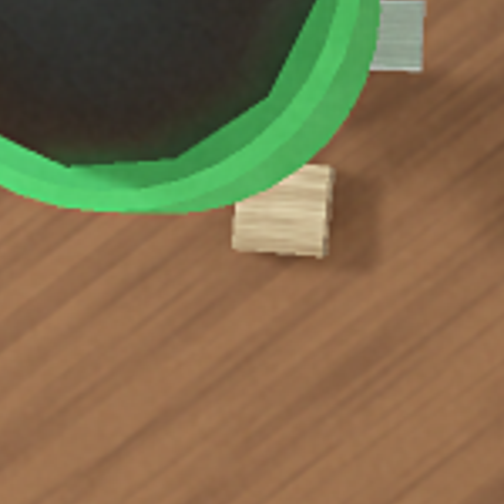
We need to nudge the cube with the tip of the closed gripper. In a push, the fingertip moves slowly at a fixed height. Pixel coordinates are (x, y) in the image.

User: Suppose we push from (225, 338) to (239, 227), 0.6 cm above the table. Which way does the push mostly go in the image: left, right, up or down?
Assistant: up

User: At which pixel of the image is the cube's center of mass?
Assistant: (284, 207)

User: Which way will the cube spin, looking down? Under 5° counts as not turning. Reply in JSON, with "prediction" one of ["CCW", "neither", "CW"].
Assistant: {"prediction": "CW"}
